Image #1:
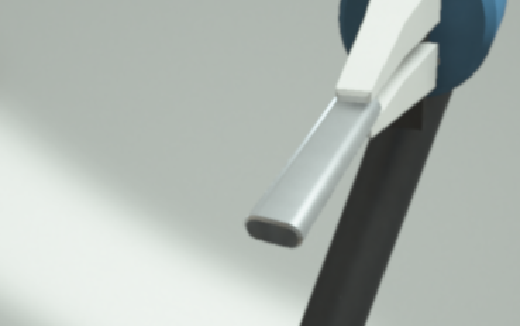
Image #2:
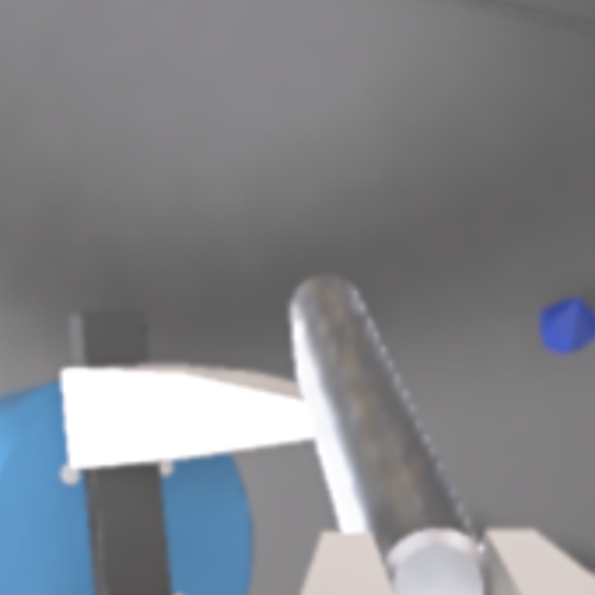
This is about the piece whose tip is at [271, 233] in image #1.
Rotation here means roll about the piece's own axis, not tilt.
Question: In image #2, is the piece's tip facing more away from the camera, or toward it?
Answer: Away
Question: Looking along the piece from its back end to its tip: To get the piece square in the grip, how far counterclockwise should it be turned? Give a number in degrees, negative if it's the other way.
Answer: -6
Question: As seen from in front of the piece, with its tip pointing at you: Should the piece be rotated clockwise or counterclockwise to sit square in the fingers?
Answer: Counterclockwise
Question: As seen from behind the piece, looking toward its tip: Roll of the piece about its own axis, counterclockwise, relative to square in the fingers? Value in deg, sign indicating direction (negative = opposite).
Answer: +6
